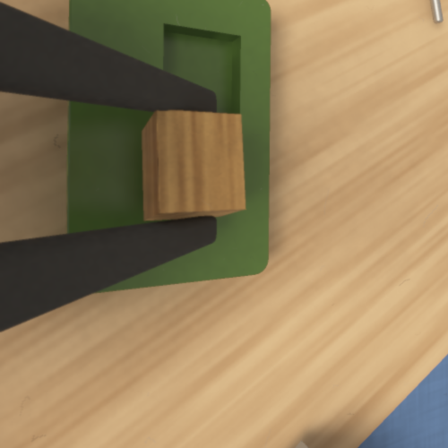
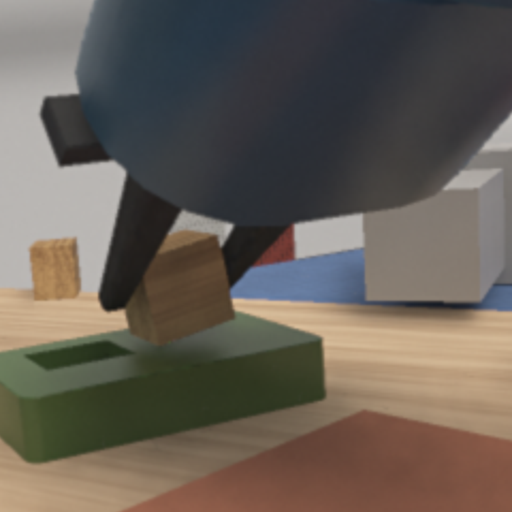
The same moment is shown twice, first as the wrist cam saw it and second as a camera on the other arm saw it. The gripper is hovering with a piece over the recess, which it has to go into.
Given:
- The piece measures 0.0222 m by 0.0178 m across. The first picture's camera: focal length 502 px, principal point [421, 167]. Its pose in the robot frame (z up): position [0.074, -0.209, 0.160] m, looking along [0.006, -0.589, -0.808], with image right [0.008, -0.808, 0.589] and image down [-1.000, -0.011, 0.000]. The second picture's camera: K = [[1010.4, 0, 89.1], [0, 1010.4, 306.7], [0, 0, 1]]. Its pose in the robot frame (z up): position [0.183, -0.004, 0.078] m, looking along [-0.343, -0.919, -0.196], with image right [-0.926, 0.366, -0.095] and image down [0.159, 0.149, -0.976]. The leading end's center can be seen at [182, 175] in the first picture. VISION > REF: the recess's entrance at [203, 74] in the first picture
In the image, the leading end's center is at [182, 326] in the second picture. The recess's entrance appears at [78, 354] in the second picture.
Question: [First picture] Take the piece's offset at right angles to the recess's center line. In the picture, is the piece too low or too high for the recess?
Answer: It's too low in the picture.
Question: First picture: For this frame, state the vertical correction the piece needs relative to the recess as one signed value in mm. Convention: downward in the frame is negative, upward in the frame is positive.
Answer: +27.1 mm
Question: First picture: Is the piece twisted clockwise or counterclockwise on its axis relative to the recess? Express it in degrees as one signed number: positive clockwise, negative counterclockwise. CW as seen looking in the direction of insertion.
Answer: -1
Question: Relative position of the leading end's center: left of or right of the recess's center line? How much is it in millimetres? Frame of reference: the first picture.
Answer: Left, 6.0 mm
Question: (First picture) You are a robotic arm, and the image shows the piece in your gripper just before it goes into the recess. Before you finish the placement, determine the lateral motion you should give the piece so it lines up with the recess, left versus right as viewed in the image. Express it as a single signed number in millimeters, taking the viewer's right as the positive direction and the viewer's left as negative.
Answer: +6.0 mm
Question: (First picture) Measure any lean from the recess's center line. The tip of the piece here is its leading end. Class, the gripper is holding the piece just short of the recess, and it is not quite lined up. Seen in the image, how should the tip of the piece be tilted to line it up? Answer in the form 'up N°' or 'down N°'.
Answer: up 9°
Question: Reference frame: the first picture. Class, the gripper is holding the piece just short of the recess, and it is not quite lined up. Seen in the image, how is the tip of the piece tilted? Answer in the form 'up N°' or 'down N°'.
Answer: down 9°
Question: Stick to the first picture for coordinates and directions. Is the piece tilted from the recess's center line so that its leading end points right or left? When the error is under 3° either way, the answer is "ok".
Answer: ok
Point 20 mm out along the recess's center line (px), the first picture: [223, 61]
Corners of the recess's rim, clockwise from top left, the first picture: [163, 23], [240, 35], [240, 121], [162, 116]
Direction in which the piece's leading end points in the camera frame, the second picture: [0.24, 0.94, 0.25]
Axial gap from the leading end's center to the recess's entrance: 3.7 mm
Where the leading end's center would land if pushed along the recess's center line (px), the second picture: [183, 340]
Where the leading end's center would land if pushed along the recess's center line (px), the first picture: [179, 175]
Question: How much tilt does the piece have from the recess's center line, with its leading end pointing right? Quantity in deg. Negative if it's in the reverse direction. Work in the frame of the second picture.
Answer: 8
